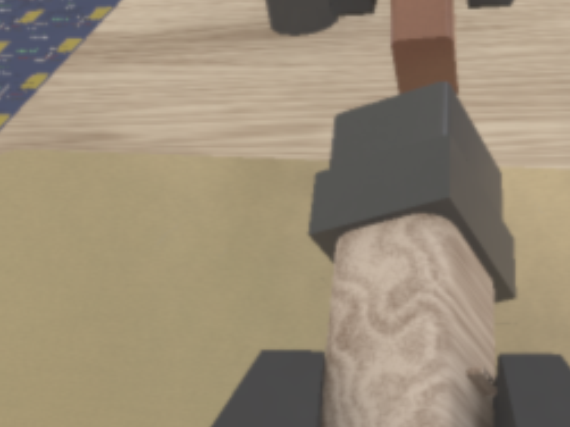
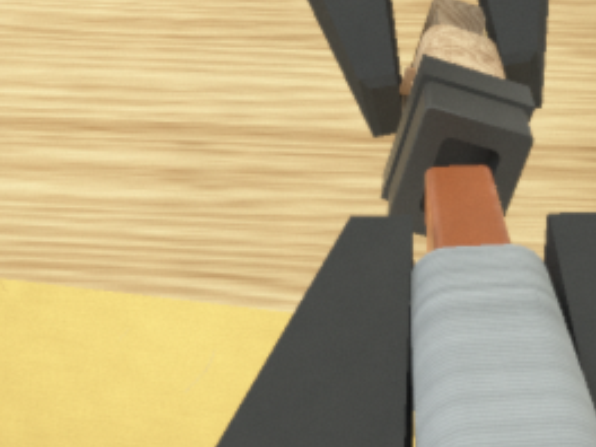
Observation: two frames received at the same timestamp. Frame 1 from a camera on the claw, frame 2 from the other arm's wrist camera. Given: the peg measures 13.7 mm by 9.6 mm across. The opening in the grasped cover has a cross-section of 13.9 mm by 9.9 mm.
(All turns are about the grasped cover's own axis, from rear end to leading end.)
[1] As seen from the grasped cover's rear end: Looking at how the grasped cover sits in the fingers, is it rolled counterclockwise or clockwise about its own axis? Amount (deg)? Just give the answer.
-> 28 degrees counterclockwise
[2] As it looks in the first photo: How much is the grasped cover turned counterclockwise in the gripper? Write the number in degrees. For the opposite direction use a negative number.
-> 28
